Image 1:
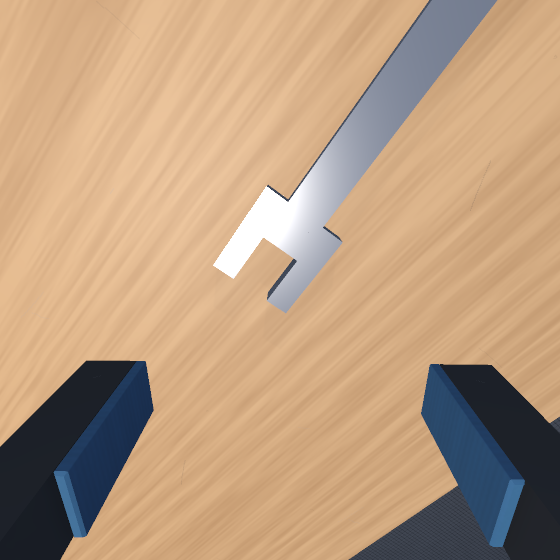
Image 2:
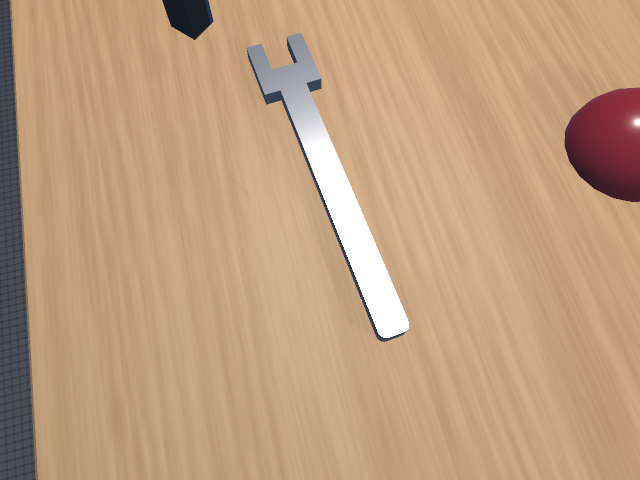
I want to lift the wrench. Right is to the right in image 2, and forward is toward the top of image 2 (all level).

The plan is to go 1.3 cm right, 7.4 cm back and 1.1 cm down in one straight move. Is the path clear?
Yes
